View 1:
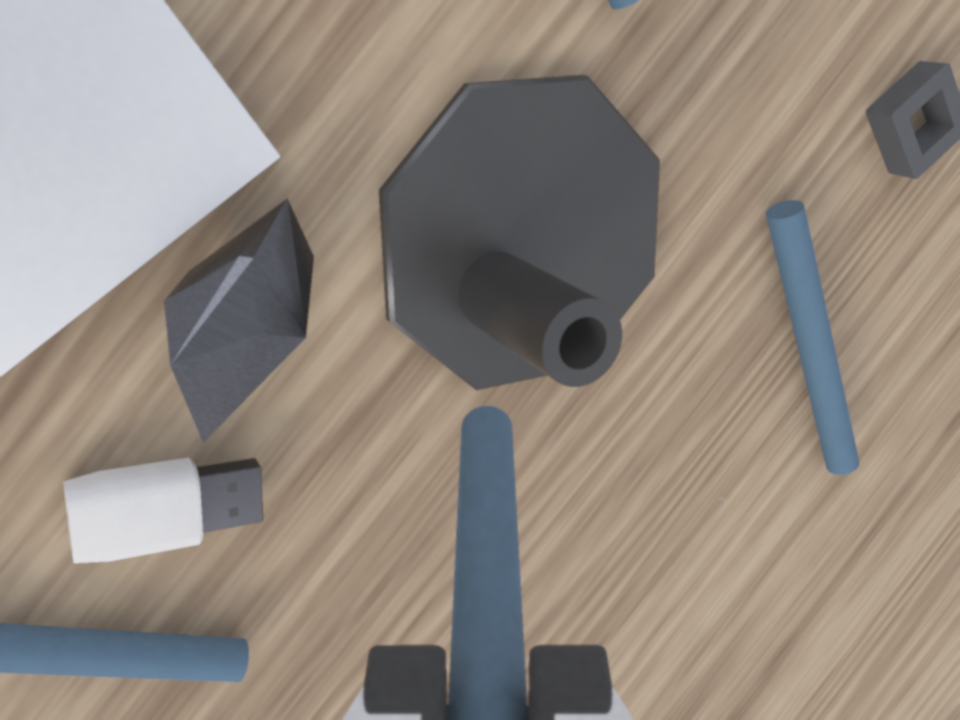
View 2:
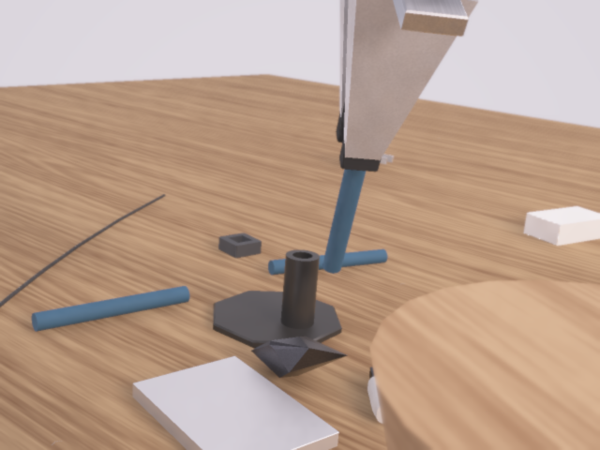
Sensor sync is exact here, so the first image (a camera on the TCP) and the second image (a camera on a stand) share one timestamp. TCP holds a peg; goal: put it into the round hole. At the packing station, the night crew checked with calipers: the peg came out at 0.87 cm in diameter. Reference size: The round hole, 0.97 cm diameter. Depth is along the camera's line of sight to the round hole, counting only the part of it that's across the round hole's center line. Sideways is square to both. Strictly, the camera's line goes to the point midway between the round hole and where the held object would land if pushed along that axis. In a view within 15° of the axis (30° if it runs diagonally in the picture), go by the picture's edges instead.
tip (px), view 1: x=486, y=428
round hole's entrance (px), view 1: x=583, y=343
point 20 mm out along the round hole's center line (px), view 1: x=649, y=382
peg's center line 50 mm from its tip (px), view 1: x=487, y=615
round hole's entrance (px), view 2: x=302, y=255
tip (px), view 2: x=331, y=266
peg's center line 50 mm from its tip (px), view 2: x=352, y=182
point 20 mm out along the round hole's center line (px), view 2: x=305, y=215
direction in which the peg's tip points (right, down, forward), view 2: [-0.14, 0.73, 0.67]
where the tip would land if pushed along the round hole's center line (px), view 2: x=331, y=270
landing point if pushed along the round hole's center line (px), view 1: x=481, y=424
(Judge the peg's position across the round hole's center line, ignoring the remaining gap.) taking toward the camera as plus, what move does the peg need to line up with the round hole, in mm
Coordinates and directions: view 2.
-18 mm
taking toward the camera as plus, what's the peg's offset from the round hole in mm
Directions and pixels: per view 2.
+18 mm
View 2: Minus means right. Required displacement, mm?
14 mm
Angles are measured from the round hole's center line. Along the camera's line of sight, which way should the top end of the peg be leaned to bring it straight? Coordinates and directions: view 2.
Away from the camera
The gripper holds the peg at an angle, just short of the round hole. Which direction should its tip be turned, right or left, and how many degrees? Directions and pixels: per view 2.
Right, 5 degrees
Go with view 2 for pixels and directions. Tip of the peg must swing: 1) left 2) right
2
